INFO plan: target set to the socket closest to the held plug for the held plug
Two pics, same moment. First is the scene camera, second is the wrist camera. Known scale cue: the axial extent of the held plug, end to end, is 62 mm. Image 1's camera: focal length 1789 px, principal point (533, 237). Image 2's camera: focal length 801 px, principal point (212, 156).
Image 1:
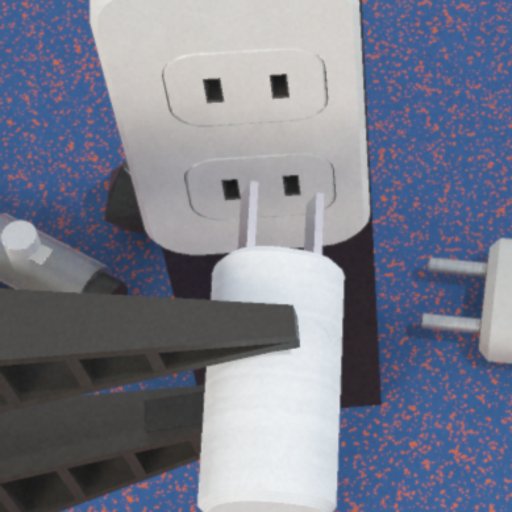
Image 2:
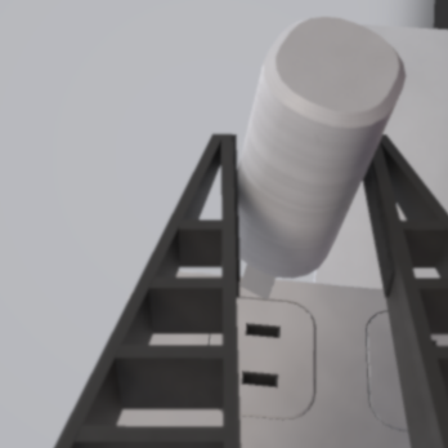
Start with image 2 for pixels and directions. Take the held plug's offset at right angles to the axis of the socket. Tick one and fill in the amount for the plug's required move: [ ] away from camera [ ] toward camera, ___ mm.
Toward camera, 5.9 mm
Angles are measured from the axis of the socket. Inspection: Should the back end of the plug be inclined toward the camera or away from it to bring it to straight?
The back end should be inclined 5° away from the camera.
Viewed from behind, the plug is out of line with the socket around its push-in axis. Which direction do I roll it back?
Counterclockwise
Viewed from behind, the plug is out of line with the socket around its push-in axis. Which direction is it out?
Clockwise
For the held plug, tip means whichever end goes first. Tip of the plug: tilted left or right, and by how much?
Left by 7°
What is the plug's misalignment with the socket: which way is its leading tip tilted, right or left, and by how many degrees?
Left, 7 degrees
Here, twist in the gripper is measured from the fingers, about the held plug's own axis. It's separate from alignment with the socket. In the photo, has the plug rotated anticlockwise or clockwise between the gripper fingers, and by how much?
It has rotated 27° clockwise between the fingers.
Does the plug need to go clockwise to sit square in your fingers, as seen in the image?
No
